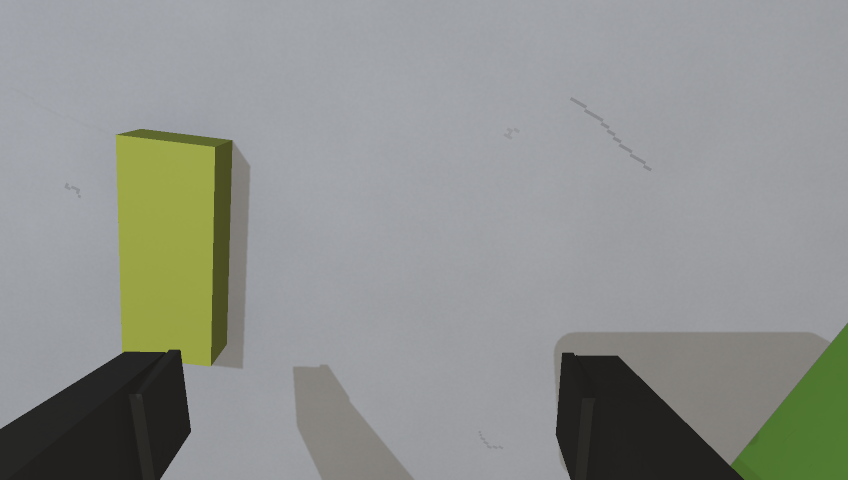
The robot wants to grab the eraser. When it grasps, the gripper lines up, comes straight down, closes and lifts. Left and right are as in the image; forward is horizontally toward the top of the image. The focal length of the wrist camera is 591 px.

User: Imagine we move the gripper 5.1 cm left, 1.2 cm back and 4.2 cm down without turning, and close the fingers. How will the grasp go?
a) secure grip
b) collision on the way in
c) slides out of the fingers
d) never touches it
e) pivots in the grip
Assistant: a

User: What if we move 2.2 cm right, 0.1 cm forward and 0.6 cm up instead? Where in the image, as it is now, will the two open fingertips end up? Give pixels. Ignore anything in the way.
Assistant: [308, 404] and [705, 407]
